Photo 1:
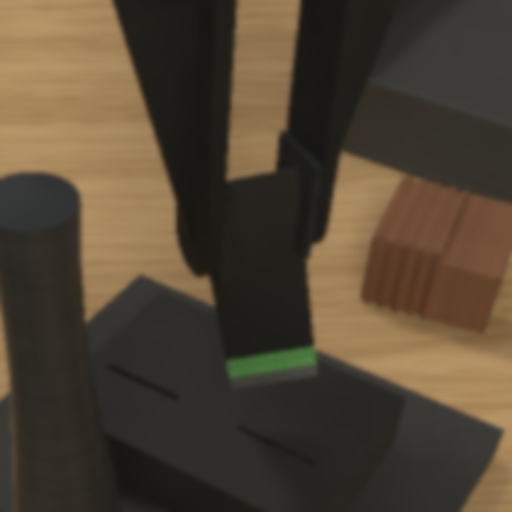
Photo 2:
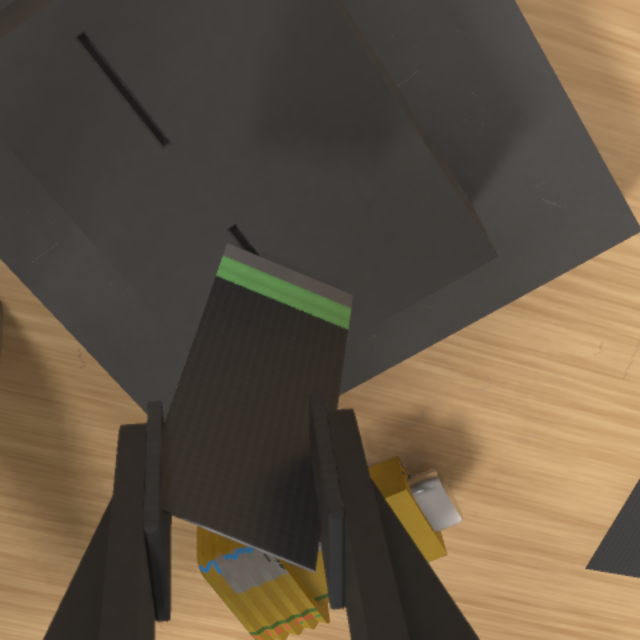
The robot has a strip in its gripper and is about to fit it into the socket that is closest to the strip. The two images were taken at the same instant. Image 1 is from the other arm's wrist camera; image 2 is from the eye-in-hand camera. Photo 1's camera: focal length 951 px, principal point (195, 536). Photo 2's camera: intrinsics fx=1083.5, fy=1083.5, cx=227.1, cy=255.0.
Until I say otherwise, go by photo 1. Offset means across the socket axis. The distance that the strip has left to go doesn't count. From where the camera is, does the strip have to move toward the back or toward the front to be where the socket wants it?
front
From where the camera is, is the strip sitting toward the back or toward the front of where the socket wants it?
back
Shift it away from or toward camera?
Toward
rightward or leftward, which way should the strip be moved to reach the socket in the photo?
rightward
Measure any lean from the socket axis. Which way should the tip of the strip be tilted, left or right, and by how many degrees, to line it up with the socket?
Left, 11 degrees
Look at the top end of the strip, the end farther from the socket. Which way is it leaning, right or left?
Left
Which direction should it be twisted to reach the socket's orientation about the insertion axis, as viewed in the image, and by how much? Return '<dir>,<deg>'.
clockwise,35
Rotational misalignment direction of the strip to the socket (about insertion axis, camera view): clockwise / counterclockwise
counterclockwise
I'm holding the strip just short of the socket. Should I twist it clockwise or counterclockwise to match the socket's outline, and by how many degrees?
Clockwise, 35 degrees.
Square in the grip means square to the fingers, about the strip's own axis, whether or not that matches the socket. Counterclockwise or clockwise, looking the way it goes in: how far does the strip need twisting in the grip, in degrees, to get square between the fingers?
counterclockwise, 24 degrees
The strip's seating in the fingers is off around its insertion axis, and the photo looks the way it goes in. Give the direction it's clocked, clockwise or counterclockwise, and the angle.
clockwise, 24°
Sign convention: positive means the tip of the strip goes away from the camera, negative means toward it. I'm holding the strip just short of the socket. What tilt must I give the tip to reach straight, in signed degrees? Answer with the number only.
-5
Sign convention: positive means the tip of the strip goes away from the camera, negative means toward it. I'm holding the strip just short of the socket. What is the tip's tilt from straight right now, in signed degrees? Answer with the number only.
5
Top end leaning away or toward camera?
toward
